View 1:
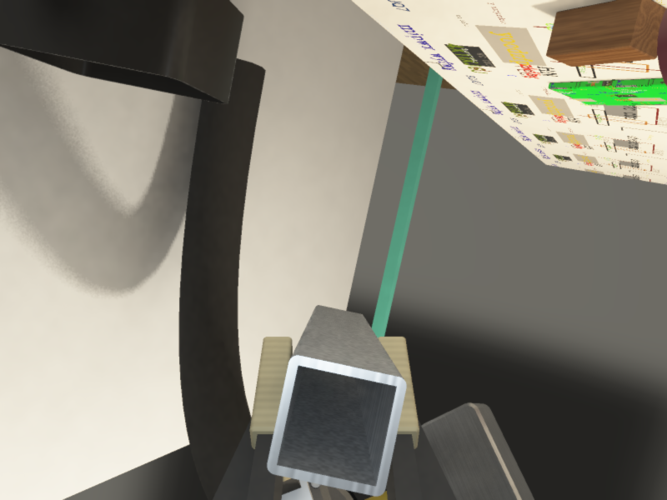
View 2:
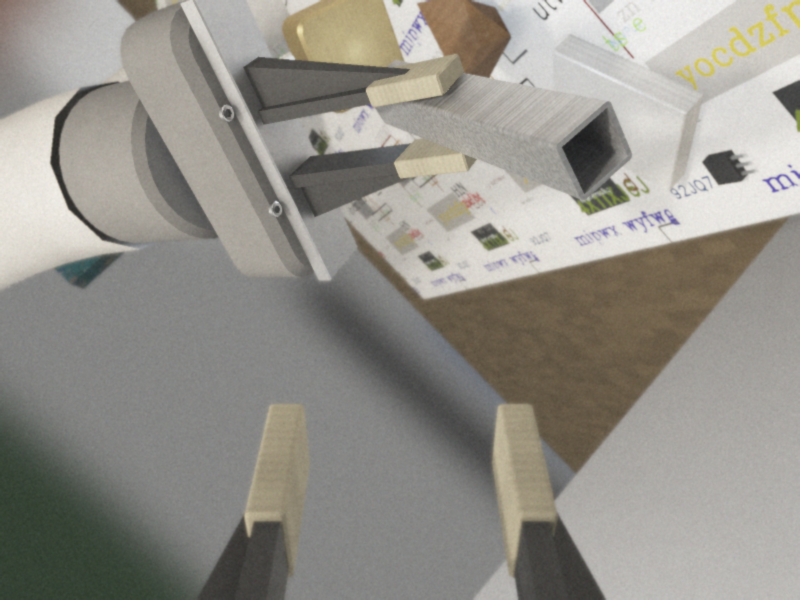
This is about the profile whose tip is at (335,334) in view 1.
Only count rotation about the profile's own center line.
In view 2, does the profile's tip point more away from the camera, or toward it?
Toward

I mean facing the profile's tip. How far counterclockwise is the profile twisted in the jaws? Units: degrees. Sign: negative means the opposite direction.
12

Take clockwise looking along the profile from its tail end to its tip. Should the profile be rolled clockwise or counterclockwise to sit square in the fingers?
Counterclockwise

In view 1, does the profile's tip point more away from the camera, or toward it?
Away

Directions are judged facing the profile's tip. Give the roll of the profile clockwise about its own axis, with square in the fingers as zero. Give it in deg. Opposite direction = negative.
-12

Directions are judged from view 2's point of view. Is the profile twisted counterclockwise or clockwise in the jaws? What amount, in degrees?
Counterclockwise, 12°
